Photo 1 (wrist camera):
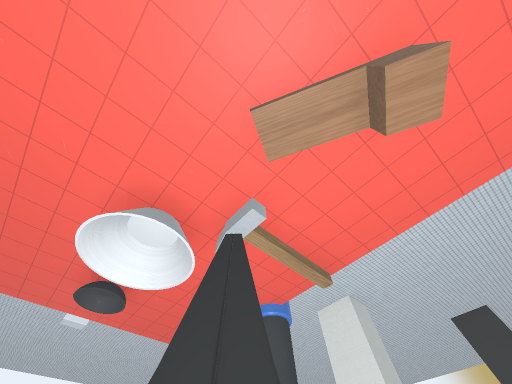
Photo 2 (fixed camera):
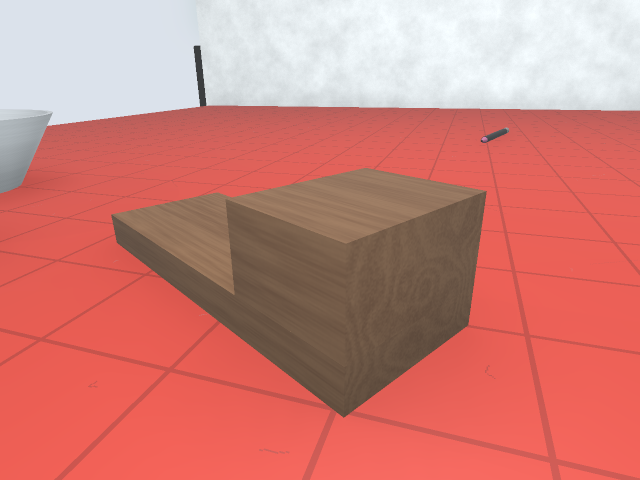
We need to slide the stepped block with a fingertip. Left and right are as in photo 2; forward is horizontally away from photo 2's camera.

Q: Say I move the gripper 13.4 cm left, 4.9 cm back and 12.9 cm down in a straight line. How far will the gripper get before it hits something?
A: All the way
